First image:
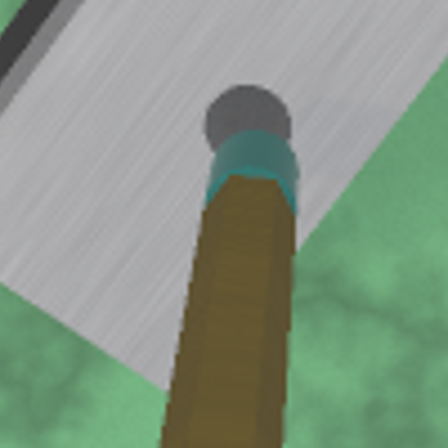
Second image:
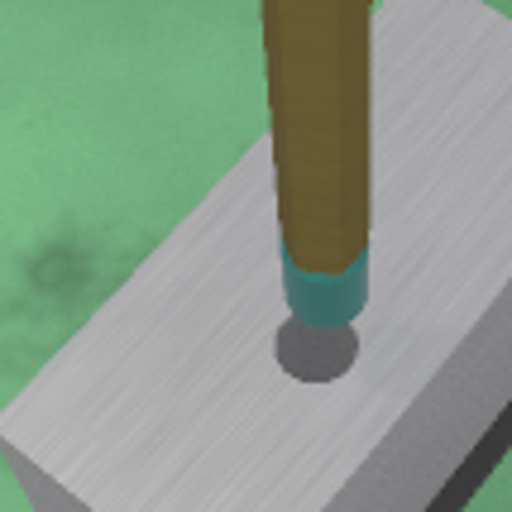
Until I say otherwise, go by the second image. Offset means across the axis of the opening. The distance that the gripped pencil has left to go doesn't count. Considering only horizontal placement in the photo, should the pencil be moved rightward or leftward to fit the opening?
It should be moved leftward.
